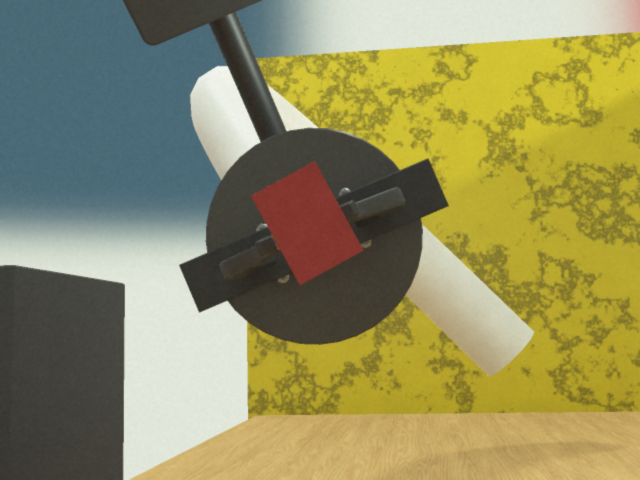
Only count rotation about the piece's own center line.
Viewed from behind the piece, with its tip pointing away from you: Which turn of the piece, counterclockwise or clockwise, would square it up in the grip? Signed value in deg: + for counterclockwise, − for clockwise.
5
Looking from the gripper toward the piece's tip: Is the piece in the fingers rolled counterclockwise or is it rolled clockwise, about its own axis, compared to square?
clockwise
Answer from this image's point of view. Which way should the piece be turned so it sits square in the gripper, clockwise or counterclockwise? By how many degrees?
clockwise, 5 degrees
